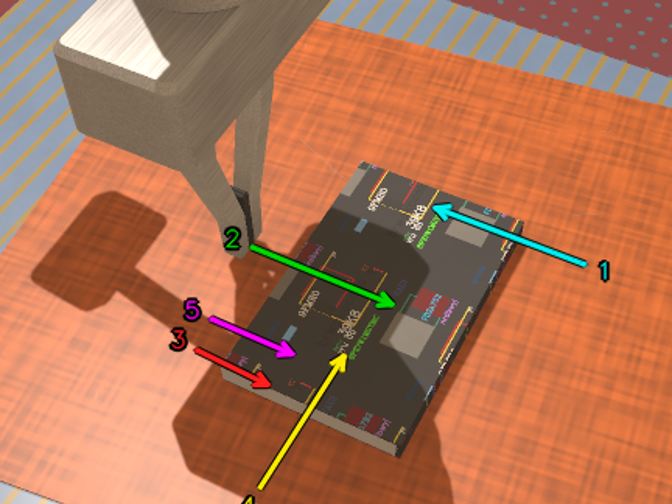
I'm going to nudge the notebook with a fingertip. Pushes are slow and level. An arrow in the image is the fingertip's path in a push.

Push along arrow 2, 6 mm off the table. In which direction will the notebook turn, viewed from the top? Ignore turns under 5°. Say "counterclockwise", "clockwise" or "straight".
straight
